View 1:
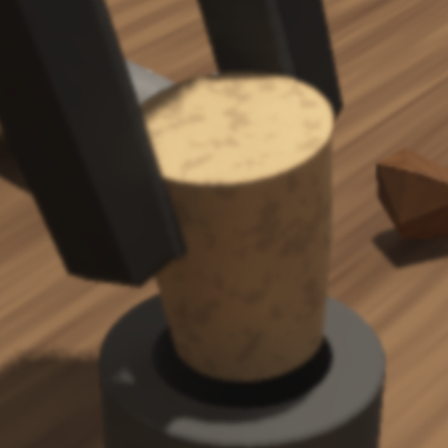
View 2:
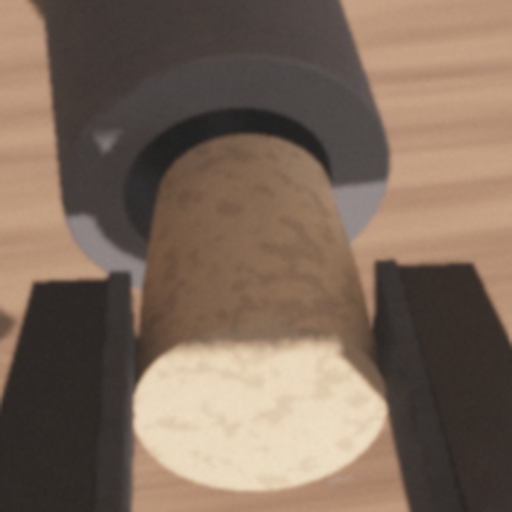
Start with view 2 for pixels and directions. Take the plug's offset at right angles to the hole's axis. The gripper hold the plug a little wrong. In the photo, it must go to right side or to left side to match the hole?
Left side
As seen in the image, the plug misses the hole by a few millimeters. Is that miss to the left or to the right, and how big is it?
To the right, 1.3 mm
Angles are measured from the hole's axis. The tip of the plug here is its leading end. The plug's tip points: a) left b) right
b
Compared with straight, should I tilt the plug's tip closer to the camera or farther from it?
Closer to the camera.
